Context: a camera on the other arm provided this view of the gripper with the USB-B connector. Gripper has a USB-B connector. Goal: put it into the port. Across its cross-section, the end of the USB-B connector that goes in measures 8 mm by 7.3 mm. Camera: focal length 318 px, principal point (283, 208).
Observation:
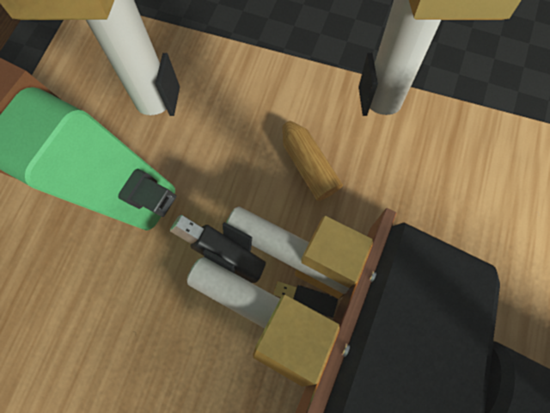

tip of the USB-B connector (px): (176, 221)
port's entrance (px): (166, 203)
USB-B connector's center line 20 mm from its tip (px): (212, 244)
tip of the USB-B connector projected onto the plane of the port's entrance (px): (160, 213)
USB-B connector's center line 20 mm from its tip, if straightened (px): (213, 242)
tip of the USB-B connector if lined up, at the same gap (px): (182, 212)
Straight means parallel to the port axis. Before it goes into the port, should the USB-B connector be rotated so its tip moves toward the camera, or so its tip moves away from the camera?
It should be rotated so its tip moves away from the camera.
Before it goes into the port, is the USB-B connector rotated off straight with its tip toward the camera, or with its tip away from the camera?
It's rotated with its tip toward the camera.
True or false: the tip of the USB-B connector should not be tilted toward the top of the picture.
True
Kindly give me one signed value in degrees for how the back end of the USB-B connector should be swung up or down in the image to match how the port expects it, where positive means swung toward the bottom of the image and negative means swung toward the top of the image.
-4°
